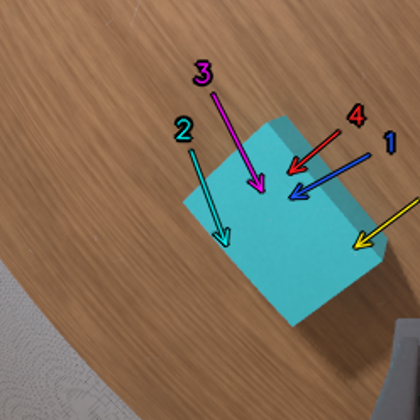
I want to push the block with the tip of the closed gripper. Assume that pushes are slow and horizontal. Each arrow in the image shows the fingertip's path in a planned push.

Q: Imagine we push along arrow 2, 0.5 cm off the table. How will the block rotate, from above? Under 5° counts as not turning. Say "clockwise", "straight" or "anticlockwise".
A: anticlockwise

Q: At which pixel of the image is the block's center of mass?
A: (287, 220)

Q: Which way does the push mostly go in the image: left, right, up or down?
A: down

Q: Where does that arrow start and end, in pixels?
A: From (191, 150) to (225, 244)
